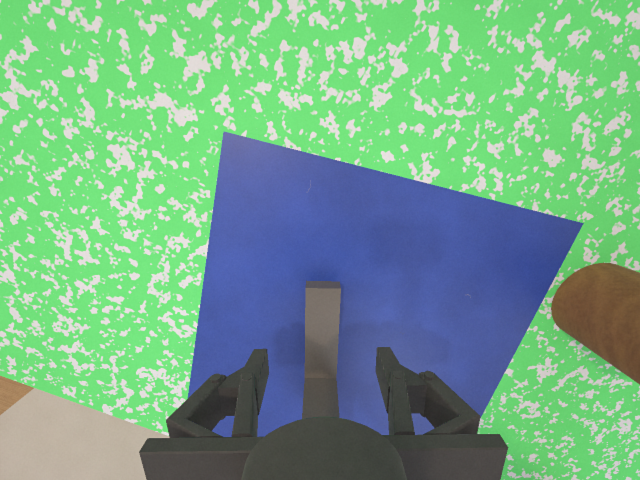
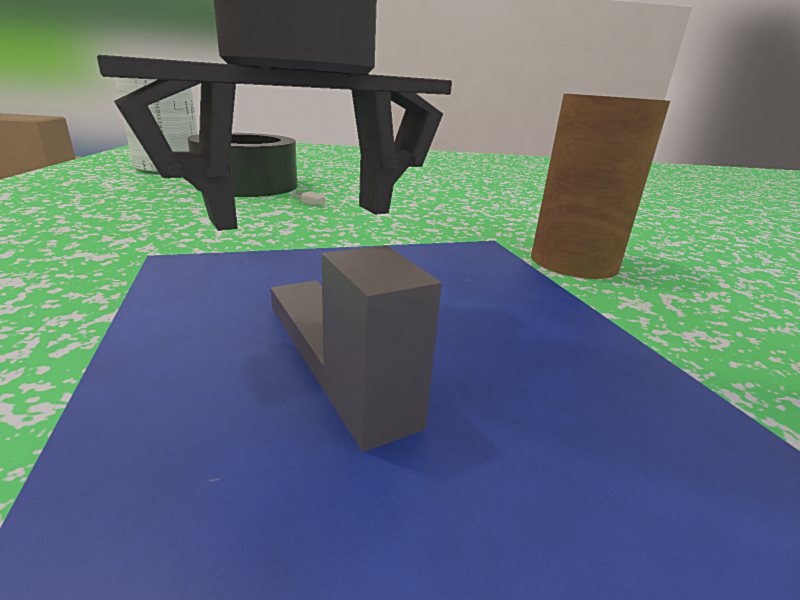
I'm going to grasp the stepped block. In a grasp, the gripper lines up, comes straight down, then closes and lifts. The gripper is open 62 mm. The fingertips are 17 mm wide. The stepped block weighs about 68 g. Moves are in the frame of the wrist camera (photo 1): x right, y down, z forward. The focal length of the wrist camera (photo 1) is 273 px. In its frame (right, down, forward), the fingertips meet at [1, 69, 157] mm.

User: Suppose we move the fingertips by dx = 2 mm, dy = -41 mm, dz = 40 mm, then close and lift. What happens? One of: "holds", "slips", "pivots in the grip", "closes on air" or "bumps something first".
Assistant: holds
